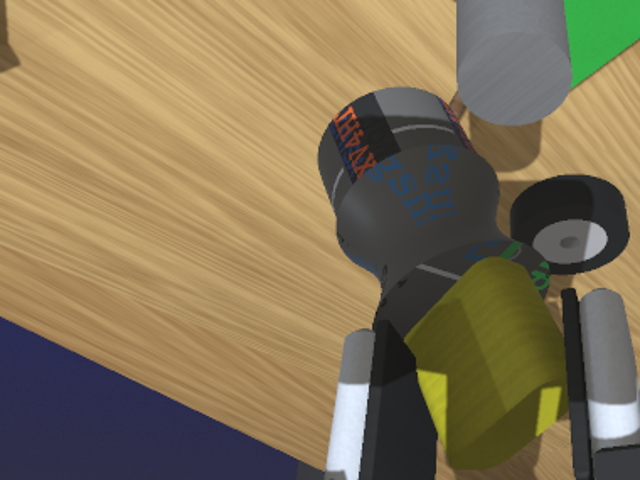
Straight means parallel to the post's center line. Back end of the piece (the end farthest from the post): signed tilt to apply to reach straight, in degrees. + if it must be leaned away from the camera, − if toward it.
7°

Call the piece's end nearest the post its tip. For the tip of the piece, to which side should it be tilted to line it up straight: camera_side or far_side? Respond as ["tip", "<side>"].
["tip", "camera_side"]

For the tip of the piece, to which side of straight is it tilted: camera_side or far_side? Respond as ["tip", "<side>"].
["tip", "far_side"]

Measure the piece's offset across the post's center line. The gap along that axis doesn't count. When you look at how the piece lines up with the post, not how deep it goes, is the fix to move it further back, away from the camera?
No

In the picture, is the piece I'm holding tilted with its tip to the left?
Yes

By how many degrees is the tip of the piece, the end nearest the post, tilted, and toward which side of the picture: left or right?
20° to the left

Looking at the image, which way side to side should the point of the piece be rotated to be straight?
Right

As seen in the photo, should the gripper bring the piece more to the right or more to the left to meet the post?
It should bring it more to the right.
